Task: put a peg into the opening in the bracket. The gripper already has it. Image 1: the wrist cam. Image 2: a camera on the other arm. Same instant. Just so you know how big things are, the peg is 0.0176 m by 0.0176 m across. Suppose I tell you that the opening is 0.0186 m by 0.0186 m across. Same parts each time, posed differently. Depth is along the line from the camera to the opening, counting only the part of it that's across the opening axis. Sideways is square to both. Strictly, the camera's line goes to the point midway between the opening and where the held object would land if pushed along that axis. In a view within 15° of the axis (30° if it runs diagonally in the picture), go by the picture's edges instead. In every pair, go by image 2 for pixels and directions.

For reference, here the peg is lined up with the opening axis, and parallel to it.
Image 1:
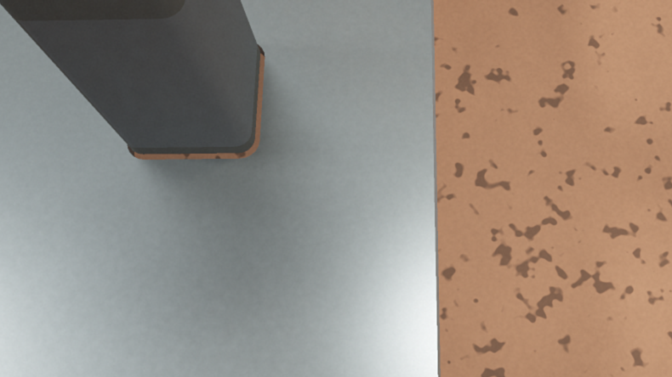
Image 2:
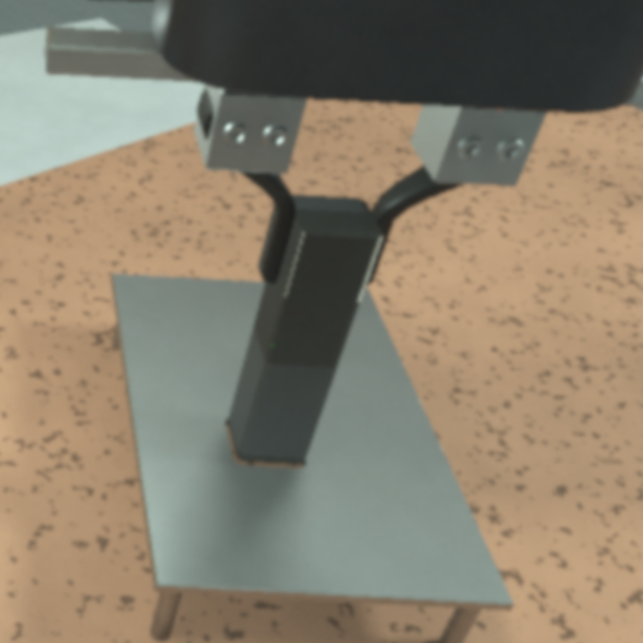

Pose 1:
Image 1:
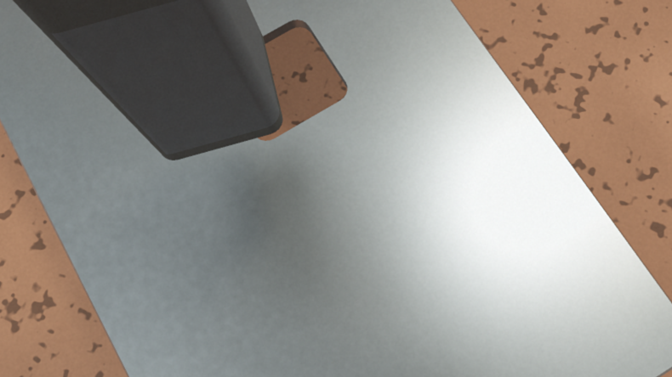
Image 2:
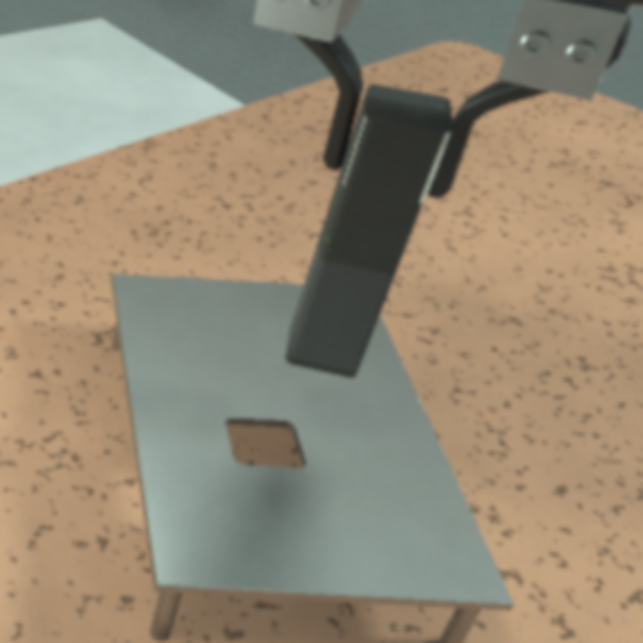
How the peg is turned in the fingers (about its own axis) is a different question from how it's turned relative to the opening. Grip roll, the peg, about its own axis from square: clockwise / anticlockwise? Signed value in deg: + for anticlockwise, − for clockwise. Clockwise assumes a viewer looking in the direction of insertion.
15

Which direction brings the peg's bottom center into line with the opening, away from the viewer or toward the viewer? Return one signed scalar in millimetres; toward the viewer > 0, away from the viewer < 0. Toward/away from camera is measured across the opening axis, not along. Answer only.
13.2

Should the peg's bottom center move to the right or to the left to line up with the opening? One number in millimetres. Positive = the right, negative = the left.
-6.6

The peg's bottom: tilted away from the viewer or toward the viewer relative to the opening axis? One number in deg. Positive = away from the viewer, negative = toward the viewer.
2

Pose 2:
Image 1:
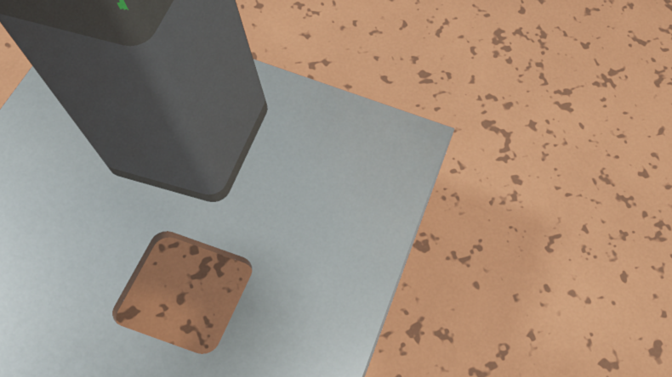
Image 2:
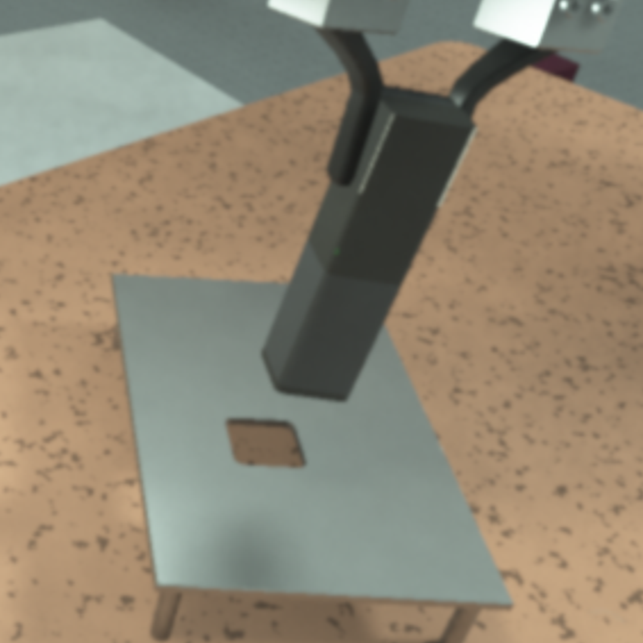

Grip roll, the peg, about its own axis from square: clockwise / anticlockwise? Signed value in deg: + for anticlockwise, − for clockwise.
-17

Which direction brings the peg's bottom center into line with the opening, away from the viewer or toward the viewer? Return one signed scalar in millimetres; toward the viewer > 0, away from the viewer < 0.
-10.9

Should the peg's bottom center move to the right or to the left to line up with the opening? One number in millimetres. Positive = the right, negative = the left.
-3.9

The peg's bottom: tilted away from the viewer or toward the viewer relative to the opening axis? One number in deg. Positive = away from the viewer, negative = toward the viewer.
-5

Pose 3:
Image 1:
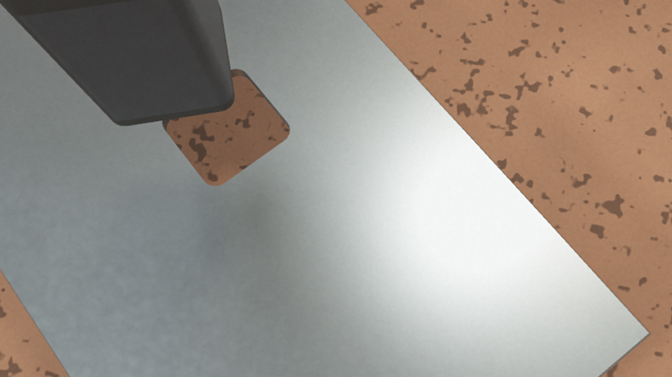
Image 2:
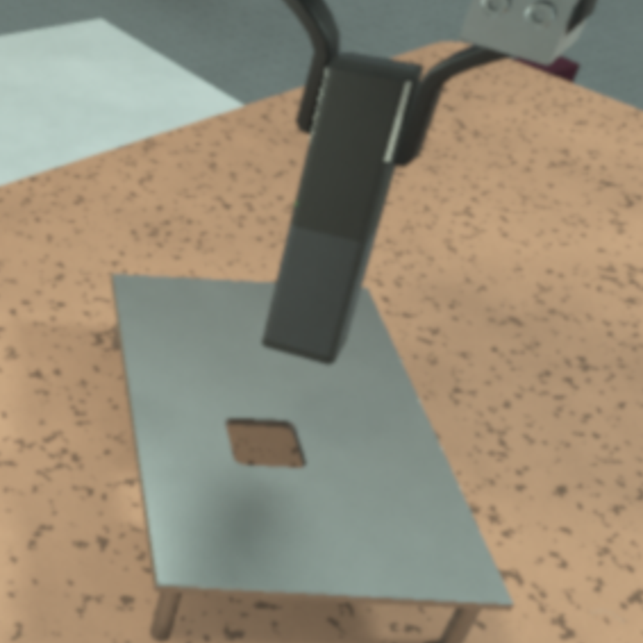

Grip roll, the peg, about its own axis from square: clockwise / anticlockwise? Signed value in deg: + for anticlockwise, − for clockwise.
11

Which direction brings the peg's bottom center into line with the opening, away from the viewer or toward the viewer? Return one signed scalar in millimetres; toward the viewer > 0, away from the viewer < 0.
4.5

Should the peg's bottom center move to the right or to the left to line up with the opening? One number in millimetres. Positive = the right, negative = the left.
-1.8

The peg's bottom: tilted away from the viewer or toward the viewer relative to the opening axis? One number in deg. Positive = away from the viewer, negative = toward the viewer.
-8

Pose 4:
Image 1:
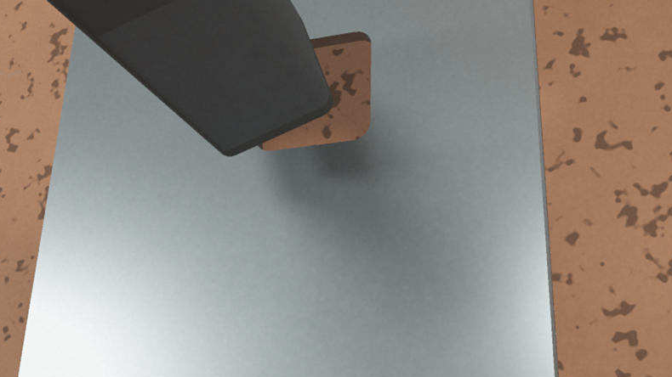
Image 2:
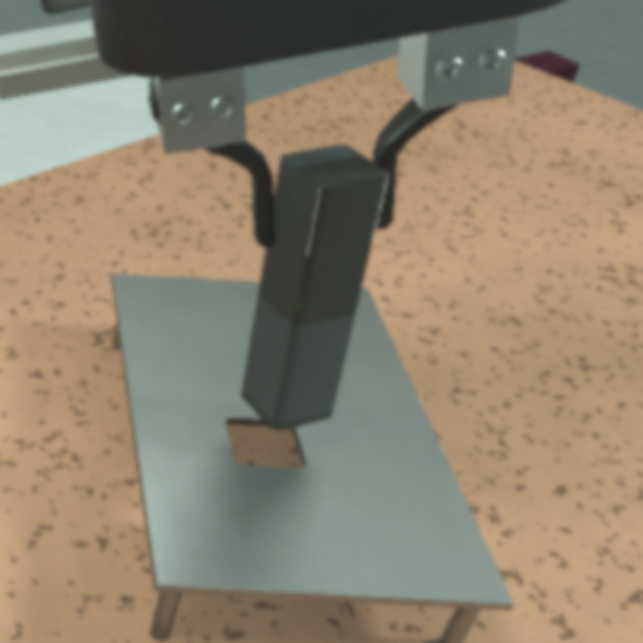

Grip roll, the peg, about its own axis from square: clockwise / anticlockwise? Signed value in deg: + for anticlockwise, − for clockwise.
21

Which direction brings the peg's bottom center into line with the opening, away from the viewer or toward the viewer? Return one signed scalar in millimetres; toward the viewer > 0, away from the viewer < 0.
4.8

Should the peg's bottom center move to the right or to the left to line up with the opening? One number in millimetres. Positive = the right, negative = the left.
-2.2

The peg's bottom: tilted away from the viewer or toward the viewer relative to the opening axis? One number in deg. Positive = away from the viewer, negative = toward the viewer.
-1

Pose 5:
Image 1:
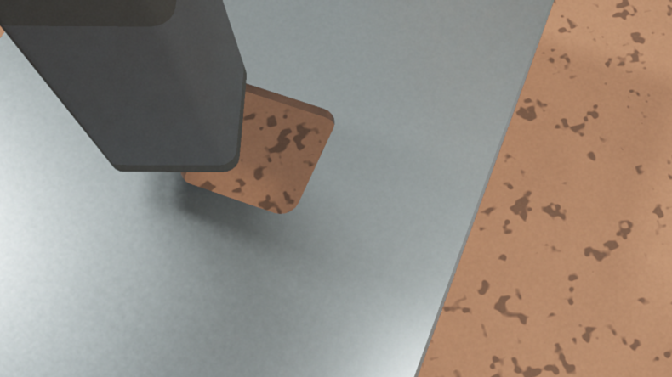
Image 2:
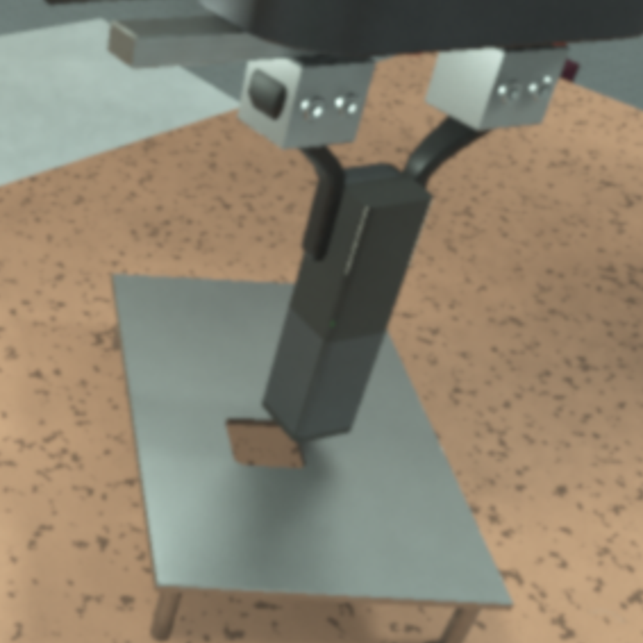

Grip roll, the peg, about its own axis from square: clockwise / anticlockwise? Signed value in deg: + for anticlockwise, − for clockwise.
0

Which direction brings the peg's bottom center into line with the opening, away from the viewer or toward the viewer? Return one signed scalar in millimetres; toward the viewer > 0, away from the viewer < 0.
6.1

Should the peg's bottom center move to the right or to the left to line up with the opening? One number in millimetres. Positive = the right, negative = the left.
-7.7

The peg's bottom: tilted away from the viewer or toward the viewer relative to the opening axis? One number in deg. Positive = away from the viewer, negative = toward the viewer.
0
